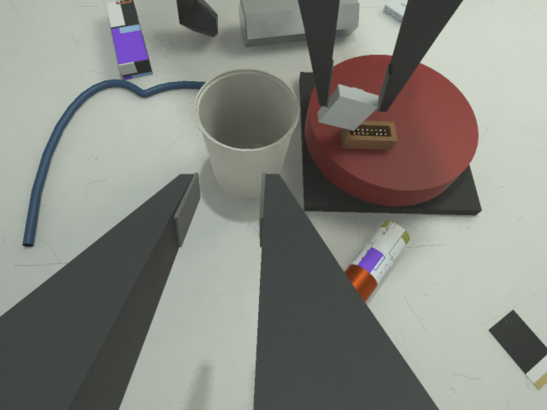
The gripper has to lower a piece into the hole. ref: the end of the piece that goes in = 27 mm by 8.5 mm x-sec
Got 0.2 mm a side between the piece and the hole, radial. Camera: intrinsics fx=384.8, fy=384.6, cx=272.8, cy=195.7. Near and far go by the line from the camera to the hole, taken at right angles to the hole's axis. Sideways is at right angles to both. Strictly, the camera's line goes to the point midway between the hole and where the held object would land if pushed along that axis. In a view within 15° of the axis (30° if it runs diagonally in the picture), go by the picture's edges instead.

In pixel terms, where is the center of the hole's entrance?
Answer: [370, 130]
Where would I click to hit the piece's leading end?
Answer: [335, 121]
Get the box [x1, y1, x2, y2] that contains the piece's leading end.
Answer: [317, 111, 354, 131]
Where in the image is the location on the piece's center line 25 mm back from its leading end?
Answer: [358, 97]
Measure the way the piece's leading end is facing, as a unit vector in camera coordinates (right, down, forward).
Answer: [-0.39, 0.41, 0.82]
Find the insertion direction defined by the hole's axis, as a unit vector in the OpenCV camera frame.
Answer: [-0.05, 0.46, 0.89]
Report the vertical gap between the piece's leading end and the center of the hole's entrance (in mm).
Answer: 5.5 mm
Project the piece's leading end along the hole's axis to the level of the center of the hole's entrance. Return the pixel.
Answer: [334, 126]
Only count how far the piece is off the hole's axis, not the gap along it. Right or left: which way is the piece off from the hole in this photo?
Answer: It's off to the left.
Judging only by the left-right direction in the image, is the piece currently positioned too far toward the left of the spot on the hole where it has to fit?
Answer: Yes
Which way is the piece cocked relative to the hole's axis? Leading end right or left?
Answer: left
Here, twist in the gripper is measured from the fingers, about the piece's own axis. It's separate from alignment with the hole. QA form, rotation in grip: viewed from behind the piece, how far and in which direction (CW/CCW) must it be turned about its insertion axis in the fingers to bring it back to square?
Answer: 12° CW
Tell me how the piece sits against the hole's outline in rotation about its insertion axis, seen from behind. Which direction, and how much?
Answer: Counterclockwise, 3 degrees
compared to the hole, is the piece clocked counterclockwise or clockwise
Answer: counterclockwise
